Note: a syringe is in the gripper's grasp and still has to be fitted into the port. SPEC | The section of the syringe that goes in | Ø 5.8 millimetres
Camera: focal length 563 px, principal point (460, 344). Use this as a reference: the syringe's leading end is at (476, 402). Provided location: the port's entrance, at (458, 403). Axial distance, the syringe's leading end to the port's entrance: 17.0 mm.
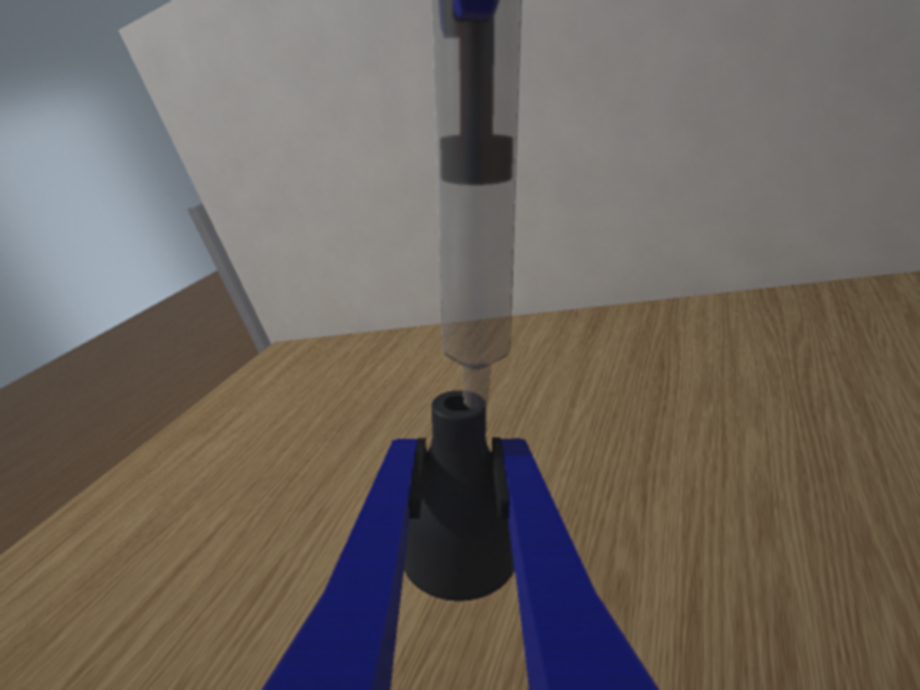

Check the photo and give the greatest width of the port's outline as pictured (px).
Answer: 31
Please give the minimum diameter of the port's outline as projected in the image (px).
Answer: 16
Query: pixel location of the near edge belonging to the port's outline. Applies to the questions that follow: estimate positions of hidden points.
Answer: (458, 411)
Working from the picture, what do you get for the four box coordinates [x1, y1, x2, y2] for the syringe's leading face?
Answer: [464, 395, 488, 408]
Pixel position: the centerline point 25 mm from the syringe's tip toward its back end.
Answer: (476, 280)
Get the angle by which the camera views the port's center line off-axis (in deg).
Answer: 59.1
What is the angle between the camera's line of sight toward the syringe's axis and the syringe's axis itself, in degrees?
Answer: 57.2
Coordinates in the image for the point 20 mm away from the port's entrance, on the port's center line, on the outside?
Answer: (458, 330)
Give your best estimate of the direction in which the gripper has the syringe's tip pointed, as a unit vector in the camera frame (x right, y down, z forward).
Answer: [0.01, 0.89, 0.45]
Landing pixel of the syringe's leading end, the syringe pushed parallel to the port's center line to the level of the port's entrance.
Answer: (475, 472)
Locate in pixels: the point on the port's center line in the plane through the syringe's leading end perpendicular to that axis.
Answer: (458, 341)
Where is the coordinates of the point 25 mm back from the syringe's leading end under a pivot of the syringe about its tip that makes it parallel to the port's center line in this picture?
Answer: (477, 279)
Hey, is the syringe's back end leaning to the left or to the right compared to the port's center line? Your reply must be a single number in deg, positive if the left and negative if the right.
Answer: 0.6
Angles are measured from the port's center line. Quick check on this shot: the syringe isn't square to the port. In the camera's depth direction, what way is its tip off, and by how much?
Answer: Away from the camera, 2.0°
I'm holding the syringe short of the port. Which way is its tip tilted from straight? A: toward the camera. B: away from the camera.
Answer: B
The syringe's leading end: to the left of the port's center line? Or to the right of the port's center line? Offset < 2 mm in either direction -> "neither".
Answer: Right
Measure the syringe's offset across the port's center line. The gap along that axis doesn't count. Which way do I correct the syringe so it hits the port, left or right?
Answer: left
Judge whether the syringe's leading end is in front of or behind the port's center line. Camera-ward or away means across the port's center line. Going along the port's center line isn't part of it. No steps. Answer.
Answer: In front
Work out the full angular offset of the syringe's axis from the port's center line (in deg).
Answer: 2.1
